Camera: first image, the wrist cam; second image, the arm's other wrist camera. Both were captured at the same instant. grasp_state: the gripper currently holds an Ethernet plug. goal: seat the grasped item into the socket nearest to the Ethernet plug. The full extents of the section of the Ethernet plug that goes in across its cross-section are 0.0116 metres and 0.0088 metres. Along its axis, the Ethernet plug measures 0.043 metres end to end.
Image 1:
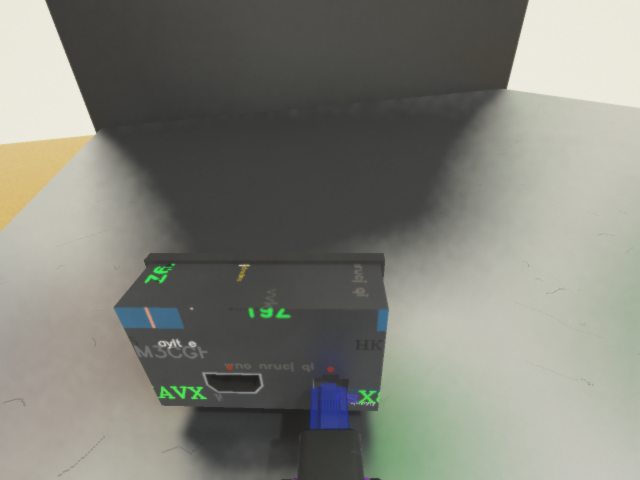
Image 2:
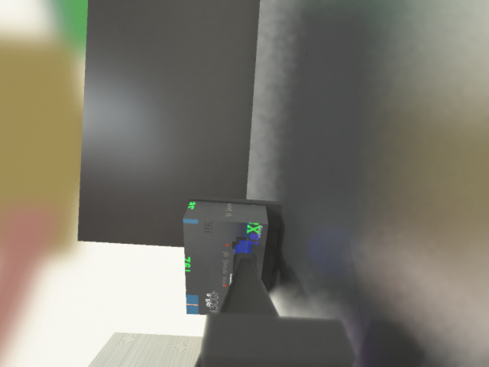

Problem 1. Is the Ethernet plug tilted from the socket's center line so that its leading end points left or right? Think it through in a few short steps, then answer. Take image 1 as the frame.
Leading end at (328, 392)
20 mm back along its center line: (330, 457)
If it were straight, that would be at (327, 457)
The difference has a component of 2.8 px right
At about 3.53 px/mm, that's 2.8 / 3.53 = 0.8 mm
Its rear end leans asin(0.8 / 20) = 2° that way, so its leading end points left
=> Left

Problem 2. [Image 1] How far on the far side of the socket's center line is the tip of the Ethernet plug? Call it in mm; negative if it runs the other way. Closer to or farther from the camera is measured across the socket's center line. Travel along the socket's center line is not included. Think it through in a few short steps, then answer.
Image 1: leading end at (328, 392), socket at (330, 385)
Image 2: leading end at (244, 248), socket at (241, 245)
Let g be the gap along the axis, d the offset away from image 1's camera, and s the offset to the right in image 1
s ≈ -0.6 mm
In image 1 it looks 2.3 mm out along the axis: 0.83 g + 0.56 d = 2.3
In image 2 it looks 1.8 mm across the axis (right is positive): 1.0 d + 0.08 s = 1.8
Solving: g = 1.5 mm, d = 1.8 mm
=> 1.8
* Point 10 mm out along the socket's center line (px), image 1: (330, 414)
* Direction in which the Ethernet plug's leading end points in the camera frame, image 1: [0.00, -0.53, 0.85]
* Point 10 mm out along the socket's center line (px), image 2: (241, 256)
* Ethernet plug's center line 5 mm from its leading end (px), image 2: (244, 253)
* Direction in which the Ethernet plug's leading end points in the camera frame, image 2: [0.00, -0.38, 0.93]
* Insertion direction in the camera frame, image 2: [0.00, -0.42, 0.91]
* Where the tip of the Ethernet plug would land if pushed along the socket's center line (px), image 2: (244, 246)
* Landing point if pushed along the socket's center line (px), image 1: (329, 388)
